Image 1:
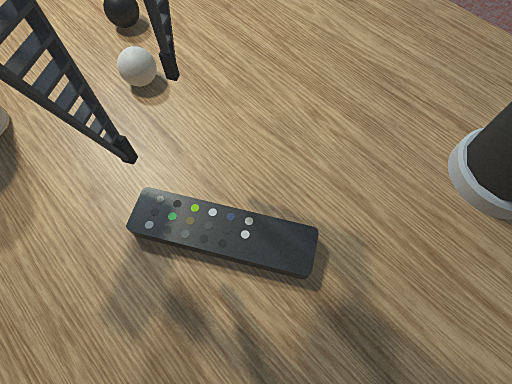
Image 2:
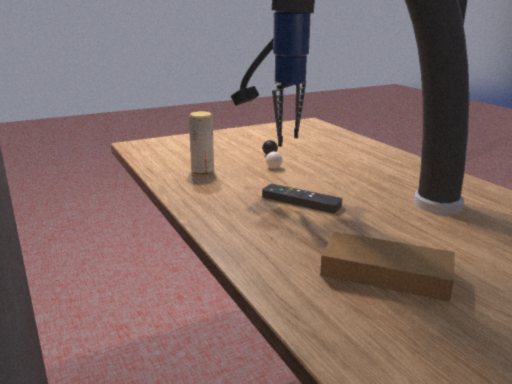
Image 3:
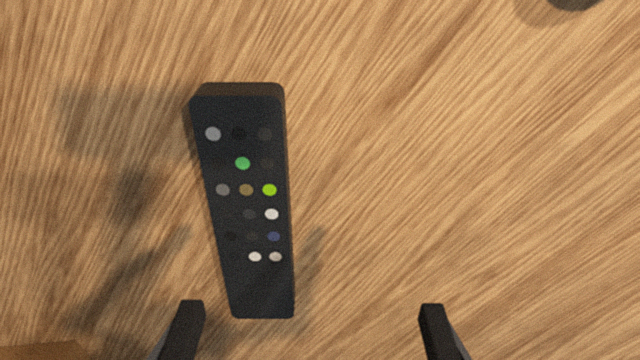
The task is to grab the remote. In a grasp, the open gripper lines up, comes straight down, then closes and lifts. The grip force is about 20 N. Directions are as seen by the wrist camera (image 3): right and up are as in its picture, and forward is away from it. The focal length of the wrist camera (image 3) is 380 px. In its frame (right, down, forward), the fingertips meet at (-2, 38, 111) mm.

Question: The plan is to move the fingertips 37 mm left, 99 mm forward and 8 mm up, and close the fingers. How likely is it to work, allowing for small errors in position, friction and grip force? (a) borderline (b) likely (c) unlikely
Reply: c
